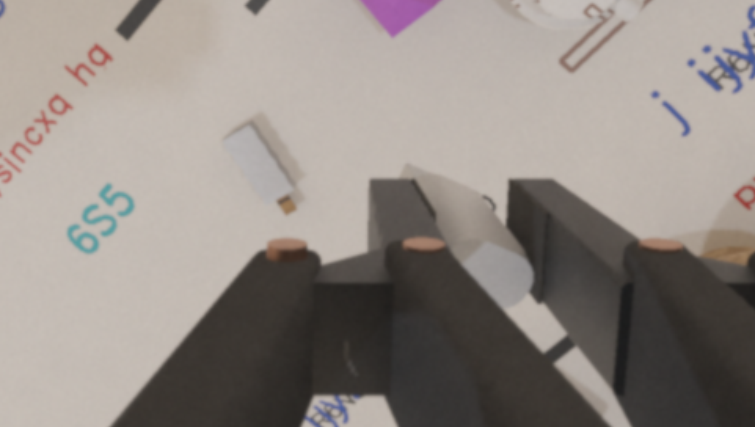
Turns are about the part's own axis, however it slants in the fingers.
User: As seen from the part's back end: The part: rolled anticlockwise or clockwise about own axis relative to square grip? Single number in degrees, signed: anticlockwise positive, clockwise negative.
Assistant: -24.0
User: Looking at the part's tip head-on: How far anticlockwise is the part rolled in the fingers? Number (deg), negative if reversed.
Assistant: +24.0
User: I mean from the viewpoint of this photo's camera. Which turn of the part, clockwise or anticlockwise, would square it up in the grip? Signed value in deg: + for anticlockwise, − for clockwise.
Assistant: +24.0
